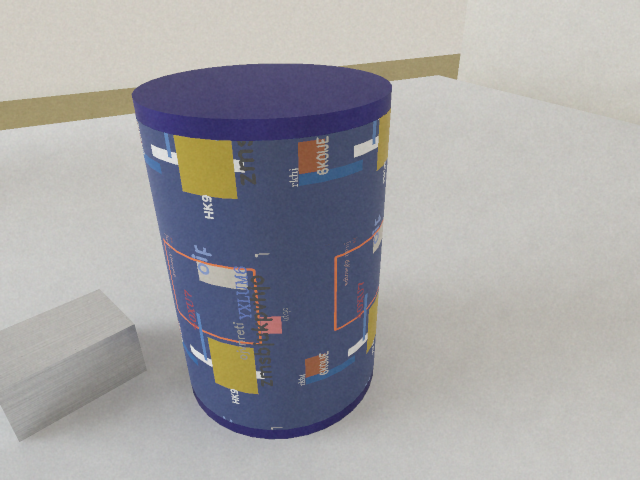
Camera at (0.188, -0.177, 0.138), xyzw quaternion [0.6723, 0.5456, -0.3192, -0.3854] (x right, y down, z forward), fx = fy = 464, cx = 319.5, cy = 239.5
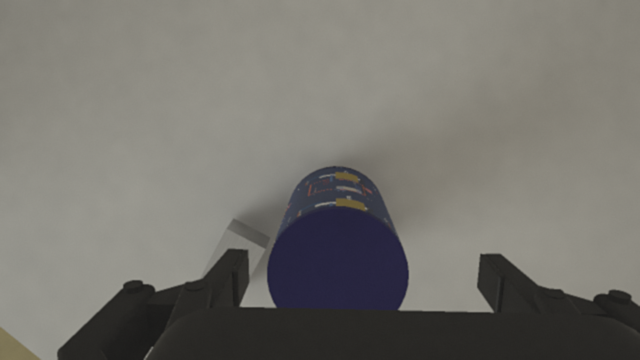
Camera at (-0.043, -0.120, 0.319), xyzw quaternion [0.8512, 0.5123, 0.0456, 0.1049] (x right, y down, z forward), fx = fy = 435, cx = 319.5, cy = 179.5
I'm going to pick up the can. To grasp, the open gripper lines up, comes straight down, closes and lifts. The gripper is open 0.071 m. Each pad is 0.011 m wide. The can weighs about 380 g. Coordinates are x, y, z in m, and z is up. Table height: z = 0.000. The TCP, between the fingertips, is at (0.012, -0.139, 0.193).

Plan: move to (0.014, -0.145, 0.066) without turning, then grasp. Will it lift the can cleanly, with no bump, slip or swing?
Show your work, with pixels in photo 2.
Open fingertips: (280, 184) and (399, 186)
Their height above the table: 0.066 m
Way in: clear.
The fingers overlap it by 0.044 m from their tips.
They meet a corner or a slope.
That's too steep for friction to hold.
Answer: No.

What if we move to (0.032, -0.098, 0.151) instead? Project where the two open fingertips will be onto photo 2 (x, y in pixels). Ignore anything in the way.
(380, 217) and (558, 220)

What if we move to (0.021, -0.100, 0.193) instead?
(370, 235) and (607, 239)
